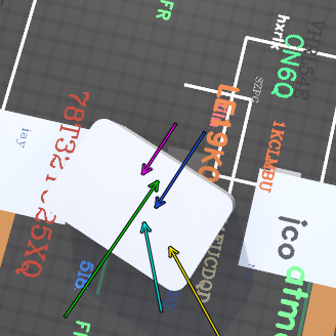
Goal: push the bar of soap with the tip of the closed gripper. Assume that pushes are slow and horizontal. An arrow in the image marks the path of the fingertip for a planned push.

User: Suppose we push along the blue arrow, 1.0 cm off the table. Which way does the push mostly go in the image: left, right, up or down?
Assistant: down

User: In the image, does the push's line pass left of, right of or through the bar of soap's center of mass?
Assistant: Right of it

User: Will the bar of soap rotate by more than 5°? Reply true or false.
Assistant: true
